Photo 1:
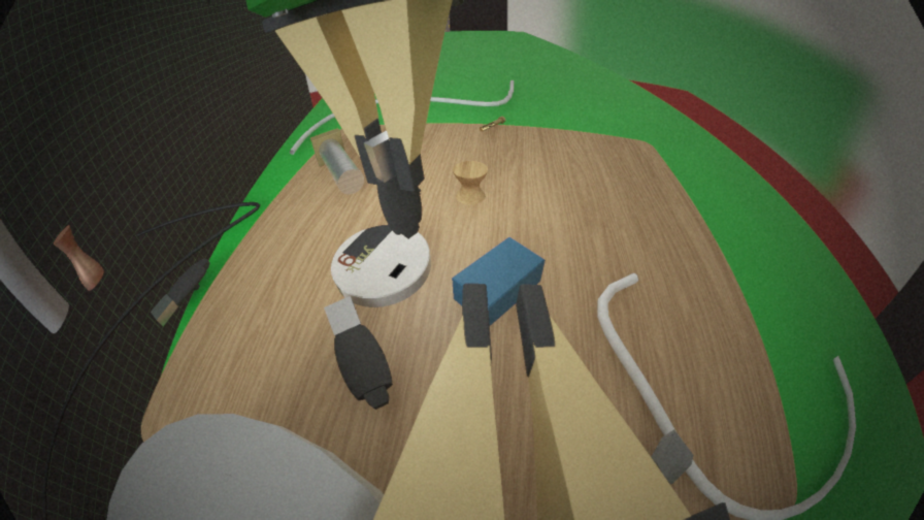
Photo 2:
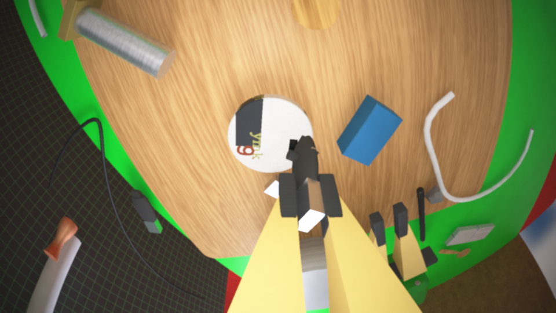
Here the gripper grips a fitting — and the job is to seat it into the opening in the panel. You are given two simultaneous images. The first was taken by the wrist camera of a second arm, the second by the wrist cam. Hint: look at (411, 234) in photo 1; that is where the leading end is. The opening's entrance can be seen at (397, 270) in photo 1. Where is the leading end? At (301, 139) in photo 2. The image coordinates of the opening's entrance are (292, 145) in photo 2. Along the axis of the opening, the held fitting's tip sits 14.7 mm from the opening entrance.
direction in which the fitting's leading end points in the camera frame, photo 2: [0.03, -0.63, 0.78]
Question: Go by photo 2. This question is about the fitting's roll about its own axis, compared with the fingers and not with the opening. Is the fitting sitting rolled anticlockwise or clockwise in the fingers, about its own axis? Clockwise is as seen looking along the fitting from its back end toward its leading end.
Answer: clockwise
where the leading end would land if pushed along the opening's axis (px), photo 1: (415, 255)
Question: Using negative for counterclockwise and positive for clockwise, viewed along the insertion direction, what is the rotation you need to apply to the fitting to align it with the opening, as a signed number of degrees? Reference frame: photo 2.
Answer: -19.7°
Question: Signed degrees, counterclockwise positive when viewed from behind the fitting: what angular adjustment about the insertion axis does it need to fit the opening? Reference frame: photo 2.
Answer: +19.7
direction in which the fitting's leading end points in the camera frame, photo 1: [0.10, 0.64, 0.76]
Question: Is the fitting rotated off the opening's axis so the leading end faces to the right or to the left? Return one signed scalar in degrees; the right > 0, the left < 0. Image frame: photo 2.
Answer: 3.6
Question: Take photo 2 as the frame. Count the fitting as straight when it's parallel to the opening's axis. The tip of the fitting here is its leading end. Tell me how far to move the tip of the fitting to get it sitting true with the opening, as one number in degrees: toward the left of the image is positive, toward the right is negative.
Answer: 3.6°
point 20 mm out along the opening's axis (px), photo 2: (295, 163)
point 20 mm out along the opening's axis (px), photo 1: (390, 242)
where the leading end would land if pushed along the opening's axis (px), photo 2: (299, 128)
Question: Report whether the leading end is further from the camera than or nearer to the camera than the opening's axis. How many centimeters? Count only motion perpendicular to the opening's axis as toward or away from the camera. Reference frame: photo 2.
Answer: nearer, 1.22 cm
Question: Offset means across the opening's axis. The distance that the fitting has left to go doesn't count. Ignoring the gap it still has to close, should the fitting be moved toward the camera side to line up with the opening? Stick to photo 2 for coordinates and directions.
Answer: No
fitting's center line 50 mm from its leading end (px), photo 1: (386, 149)
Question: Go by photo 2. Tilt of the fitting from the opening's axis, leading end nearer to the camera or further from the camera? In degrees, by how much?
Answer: nearer, 4.4°
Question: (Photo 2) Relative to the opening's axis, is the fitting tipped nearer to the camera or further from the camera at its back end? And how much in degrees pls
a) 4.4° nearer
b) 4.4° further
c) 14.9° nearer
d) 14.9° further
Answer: b
